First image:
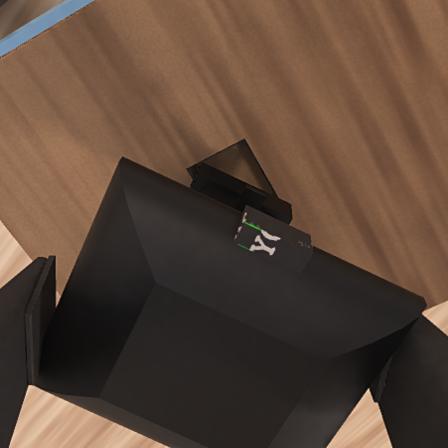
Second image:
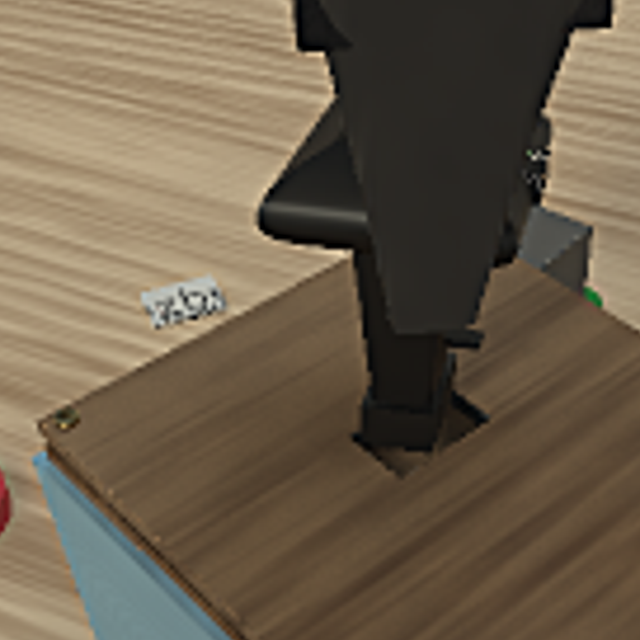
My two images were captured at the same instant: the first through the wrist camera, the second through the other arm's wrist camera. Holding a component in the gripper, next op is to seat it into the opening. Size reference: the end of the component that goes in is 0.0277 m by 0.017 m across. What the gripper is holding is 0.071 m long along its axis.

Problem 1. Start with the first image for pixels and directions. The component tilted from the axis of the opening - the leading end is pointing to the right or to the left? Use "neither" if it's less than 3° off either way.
Right

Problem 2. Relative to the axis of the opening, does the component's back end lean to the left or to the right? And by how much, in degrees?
7° left

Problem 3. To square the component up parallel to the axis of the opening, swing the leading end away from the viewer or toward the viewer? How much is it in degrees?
5° toward

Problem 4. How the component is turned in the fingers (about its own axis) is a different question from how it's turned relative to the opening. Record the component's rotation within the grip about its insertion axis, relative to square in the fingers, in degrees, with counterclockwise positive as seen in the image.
-20°

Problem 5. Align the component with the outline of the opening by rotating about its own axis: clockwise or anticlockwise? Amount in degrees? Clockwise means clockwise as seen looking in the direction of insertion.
36° clockwise

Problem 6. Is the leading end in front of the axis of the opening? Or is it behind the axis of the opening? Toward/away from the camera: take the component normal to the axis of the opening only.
Behind

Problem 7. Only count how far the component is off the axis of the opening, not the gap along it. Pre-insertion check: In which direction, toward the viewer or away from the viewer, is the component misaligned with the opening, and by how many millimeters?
Away from the viewer, 2.1 mm
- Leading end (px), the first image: [233, 206]
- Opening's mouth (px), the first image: [239, 194]
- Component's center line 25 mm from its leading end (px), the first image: [227, 247]
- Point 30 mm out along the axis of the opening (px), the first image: [249, 252]
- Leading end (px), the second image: [408, 417]
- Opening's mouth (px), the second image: [420, 427]
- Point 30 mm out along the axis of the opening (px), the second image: [419, 326]
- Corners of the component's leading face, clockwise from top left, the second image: [387, 383], [452, 391], [431, 454], [362, 444]
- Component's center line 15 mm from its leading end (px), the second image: [410, 362]
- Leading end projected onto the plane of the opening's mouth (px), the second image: [409, 424]
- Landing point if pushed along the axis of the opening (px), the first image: [233, 202]
